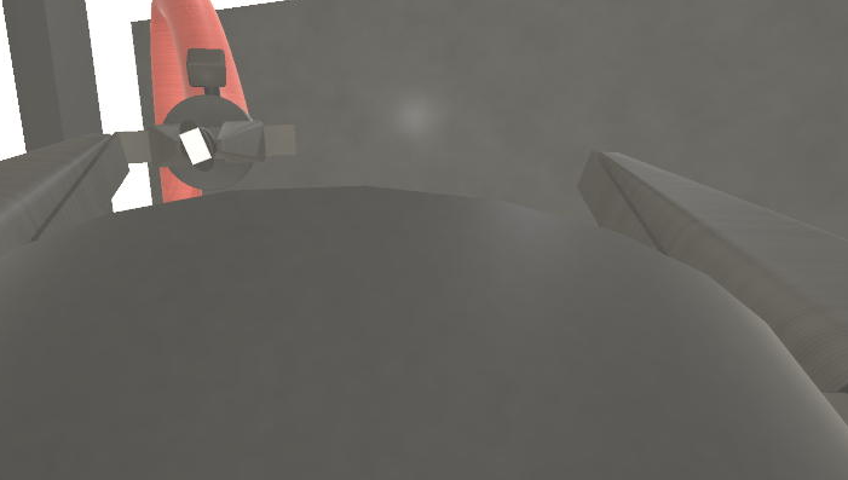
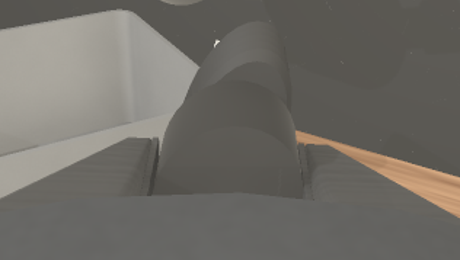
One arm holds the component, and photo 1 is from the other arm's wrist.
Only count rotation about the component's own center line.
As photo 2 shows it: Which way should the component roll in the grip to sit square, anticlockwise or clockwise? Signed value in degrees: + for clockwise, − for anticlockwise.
-18
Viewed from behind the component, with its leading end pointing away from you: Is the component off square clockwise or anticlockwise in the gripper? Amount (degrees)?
18° clockwise
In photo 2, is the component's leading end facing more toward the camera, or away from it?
Away
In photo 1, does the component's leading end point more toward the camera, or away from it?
Toward
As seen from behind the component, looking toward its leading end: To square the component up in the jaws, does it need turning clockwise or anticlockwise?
Anticlockwise
